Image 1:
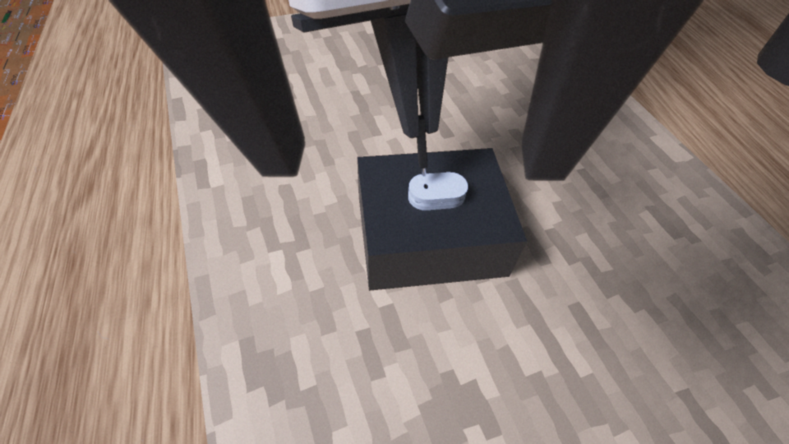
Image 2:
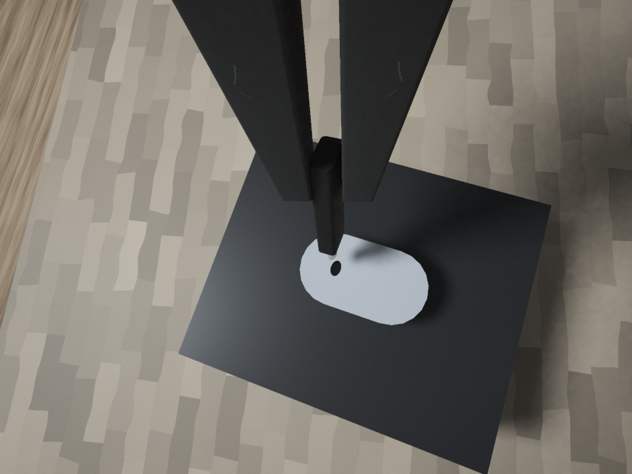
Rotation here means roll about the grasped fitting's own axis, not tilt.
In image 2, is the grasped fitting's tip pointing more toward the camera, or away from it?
away
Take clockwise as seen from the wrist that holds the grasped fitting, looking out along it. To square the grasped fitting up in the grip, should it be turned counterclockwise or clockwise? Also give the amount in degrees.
counterclockwise, 15.9°
